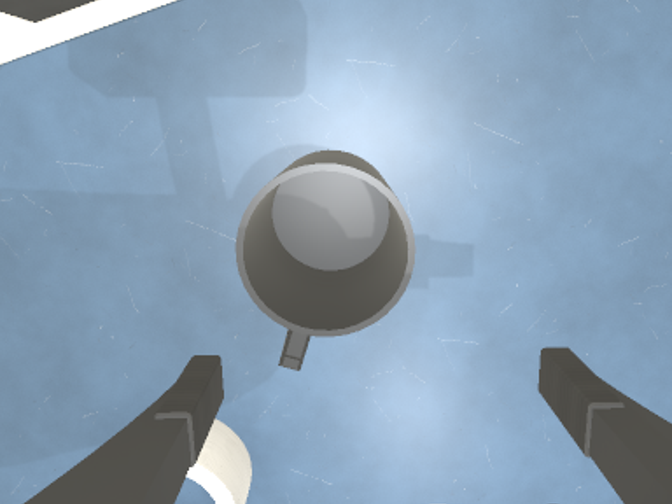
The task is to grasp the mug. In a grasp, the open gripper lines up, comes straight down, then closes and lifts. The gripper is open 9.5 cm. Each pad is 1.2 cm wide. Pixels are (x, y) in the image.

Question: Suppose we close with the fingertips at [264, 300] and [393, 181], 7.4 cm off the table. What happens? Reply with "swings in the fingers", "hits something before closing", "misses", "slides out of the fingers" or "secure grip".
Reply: secure grip
